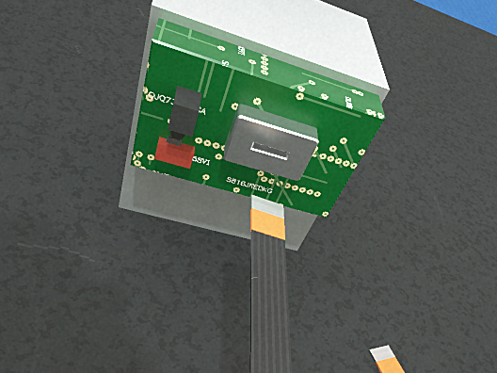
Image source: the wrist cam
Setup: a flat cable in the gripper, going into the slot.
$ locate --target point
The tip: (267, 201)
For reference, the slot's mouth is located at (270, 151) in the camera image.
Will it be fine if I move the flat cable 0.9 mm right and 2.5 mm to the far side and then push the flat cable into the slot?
Not yet. That move goes the wrong way. Tilt the flat cable's back end 2 degrees to the near side, pivoting on its tip. Turn it 6 degrees counterclockwise, as seen from its back end. Shift the flat cable 0.9 mm right and 2.5 mm to the near side. Then slide it straight in.

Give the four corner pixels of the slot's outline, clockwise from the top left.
(254, 143), (288, 153), (286, 158), (252, 148)

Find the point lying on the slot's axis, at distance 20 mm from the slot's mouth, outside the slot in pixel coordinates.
(271, 210)

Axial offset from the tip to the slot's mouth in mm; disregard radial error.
14.3 mm

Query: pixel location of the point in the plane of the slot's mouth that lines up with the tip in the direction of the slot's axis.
(266, 160)

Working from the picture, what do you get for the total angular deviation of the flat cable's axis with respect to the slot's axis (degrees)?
2 degrees
